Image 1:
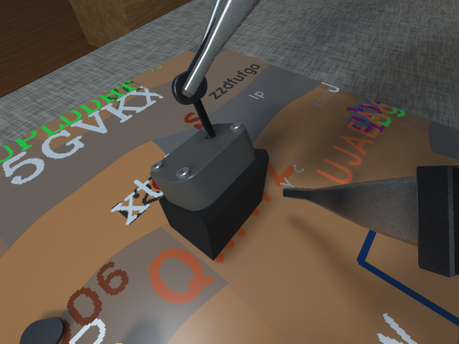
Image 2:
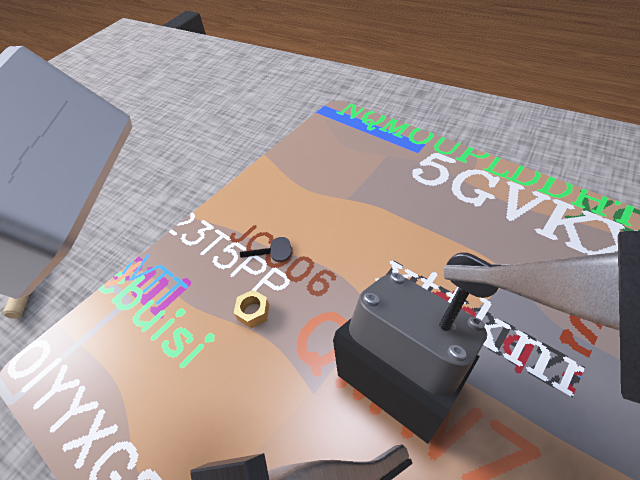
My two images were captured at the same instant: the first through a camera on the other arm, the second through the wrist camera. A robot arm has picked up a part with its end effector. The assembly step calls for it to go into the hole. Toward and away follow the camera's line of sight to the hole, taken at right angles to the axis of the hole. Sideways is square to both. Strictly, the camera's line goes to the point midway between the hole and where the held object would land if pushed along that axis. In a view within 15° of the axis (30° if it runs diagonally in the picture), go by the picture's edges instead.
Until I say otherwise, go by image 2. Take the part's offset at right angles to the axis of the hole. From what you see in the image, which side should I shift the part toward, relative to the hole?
The right

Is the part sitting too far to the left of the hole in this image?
Yes

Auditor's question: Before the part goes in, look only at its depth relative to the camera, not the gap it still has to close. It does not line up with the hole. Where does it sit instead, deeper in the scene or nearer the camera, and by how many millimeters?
Nearer the camera, 3.6 mm

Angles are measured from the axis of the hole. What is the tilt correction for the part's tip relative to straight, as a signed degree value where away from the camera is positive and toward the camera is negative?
-2°

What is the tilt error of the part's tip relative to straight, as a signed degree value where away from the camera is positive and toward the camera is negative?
+2°

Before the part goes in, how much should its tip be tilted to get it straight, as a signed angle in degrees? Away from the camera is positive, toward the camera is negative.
-2°
